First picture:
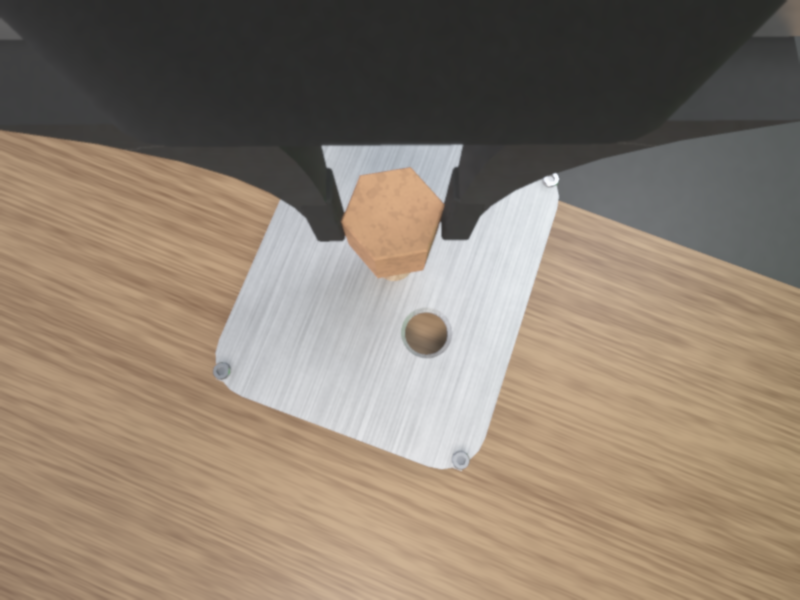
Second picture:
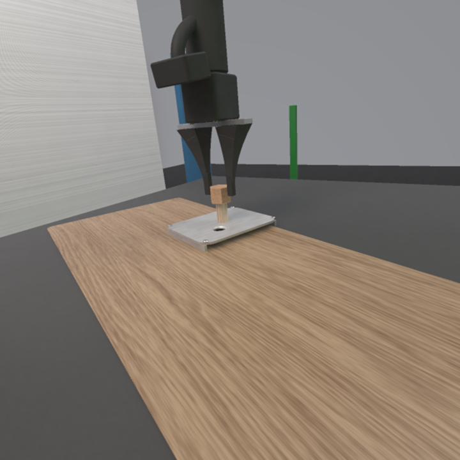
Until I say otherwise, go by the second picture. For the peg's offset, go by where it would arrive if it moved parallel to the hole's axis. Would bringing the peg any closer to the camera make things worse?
No

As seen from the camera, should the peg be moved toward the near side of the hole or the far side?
near

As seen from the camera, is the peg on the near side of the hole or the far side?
far

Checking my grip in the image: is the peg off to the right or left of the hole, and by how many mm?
Right, 5.7 mm
